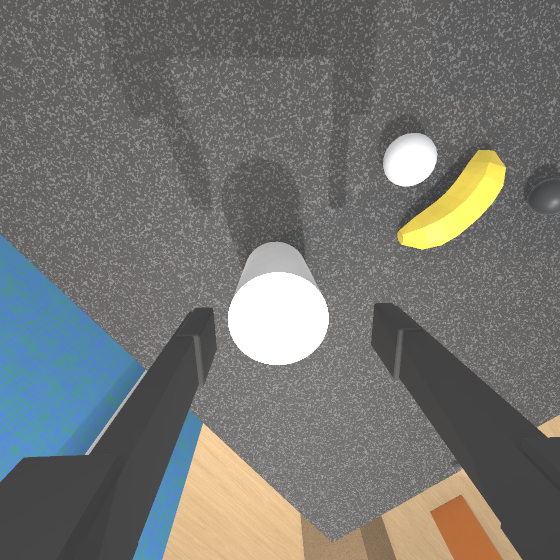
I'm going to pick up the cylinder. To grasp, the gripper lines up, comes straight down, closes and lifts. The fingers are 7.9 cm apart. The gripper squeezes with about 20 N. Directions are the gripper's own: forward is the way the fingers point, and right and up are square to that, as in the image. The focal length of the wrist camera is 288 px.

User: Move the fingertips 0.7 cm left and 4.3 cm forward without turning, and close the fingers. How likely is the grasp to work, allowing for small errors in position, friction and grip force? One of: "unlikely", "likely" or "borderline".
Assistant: likely

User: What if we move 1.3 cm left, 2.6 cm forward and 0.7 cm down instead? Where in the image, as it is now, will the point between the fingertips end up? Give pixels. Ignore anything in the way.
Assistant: [268, 319]

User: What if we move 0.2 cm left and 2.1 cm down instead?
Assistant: [290, 364]

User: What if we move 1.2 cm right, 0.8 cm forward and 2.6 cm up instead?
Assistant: [315, 273]

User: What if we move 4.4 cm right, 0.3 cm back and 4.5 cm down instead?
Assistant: [376, 403]

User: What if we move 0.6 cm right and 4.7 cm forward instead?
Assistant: [297, 295]

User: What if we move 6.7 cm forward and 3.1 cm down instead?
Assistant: [287, 326]

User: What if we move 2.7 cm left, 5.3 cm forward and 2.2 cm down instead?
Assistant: [249, 324]

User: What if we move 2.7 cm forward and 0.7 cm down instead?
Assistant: [290, 318]
